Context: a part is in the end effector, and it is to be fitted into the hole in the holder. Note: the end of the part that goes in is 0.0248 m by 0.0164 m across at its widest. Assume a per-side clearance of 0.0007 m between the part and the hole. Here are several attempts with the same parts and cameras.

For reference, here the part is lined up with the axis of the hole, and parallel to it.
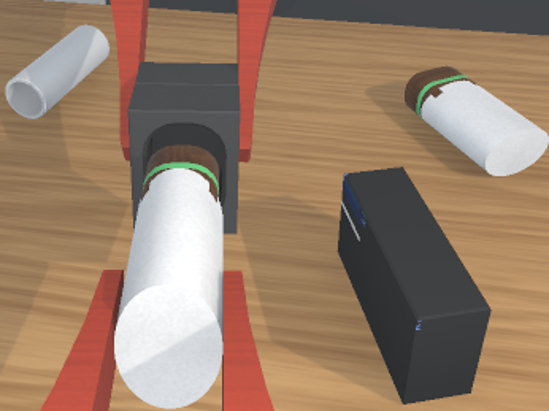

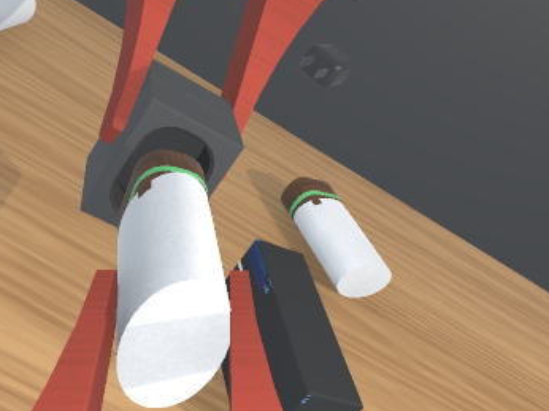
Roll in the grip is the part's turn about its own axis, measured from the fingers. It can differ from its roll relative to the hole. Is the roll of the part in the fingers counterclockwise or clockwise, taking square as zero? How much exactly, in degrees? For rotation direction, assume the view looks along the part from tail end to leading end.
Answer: 20° clockwise
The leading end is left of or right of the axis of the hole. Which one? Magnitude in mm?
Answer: 0.6 mm left
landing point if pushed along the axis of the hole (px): (159, 179)

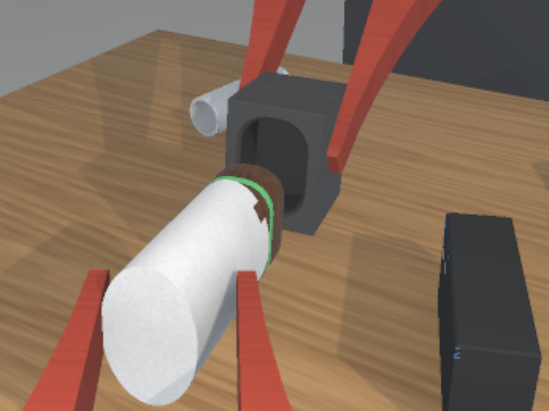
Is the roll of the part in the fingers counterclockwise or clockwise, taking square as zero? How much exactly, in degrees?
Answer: 1° clockwise
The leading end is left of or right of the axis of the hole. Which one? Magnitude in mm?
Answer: 3.6 mm right
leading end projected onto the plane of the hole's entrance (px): (283, 173)

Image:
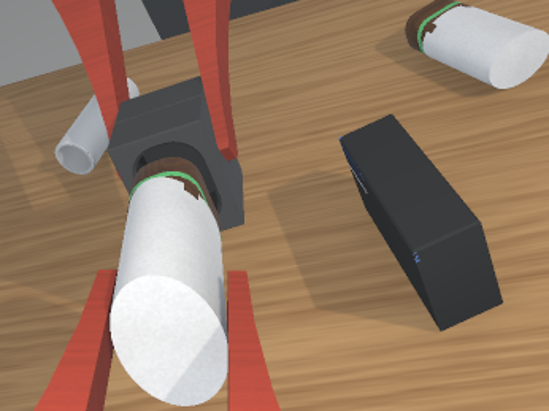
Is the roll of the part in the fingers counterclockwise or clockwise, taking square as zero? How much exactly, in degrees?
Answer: 21° counterclockwise
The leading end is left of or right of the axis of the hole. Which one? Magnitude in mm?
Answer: 0.1 mm right
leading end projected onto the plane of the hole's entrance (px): (181, 156)
